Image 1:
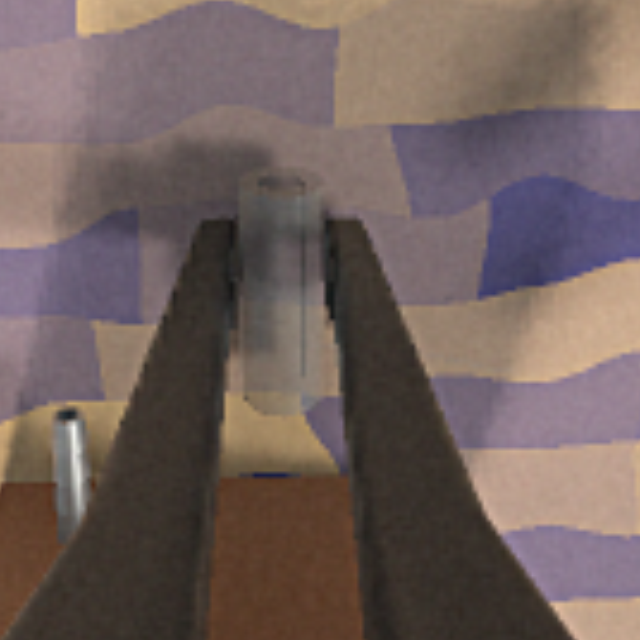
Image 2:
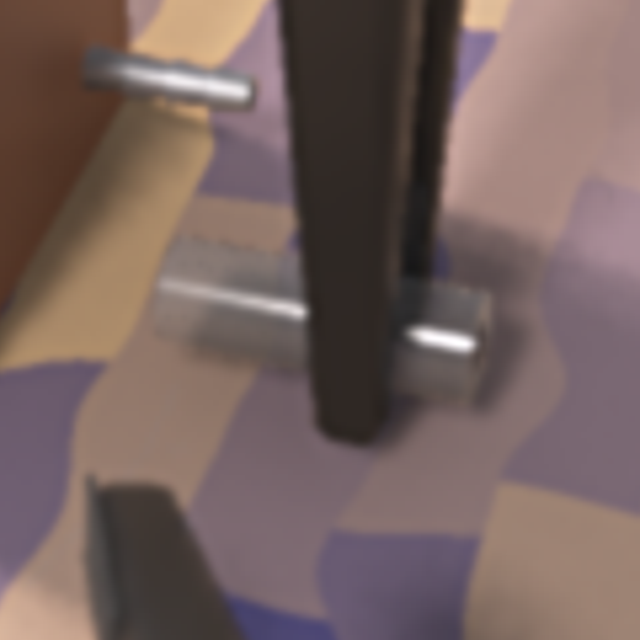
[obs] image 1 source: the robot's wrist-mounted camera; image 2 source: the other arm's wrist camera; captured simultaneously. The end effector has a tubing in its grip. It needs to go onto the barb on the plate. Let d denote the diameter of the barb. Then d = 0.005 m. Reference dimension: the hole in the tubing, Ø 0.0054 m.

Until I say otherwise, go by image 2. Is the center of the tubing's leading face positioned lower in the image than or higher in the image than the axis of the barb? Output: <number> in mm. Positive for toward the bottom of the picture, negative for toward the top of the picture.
20.5

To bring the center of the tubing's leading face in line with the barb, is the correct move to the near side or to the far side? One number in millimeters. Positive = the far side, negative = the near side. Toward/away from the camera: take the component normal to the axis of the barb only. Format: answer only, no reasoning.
18.7

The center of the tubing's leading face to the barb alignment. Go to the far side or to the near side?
far side

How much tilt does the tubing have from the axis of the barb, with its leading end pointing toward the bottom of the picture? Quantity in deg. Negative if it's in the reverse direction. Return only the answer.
0
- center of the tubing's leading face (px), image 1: (282, 395)
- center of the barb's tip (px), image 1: (67, 415)
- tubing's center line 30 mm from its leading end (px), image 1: (280, 181)
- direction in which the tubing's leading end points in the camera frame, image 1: [0.00, 0.96, 0.29]
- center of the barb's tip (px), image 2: (252, 94)
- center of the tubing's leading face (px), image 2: (169, 287)
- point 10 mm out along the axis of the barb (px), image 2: (346, 110)
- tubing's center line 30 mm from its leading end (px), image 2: (478, 349)
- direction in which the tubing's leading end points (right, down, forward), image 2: [-0.92, -0.18, 0.34]
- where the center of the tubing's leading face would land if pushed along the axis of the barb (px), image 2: (168, 287)
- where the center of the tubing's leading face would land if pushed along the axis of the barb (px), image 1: (282, 396)
